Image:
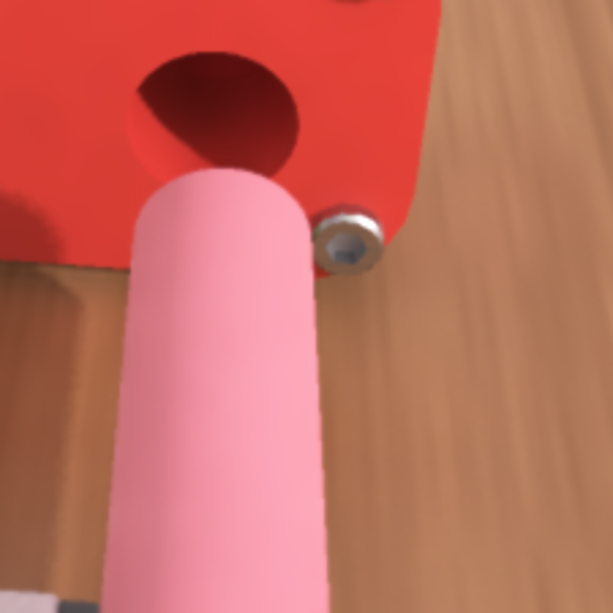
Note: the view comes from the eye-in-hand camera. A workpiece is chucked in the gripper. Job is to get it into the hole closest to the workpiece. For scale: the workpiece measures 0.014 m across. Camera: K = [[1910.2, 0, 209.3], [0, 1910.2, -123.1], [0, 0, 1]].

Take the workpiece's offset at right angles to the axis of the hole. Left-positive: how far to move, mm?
1.1 mm
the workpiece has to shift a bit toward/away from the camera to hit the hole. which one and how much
toward, 1.3 mm
